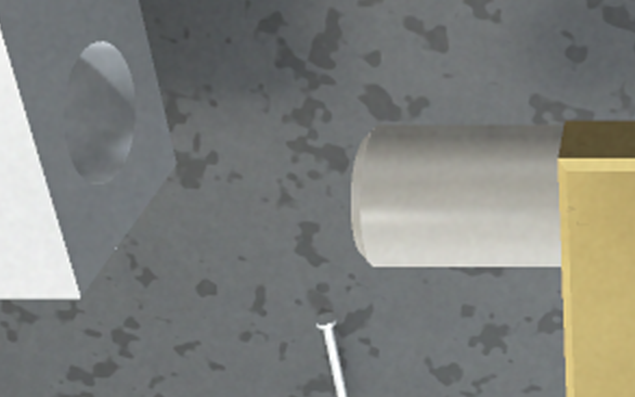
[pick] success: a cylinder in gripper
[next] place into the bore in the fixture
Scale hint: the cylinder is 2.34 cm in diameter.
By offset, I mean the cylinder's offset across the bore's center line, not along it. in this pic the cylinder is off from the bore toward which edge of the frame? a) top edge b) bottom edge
b
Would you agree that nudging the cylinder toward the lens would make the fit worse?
Yes
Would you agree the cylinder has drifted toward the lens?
Yes
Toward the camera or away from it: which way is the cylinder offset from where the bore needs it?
Toward
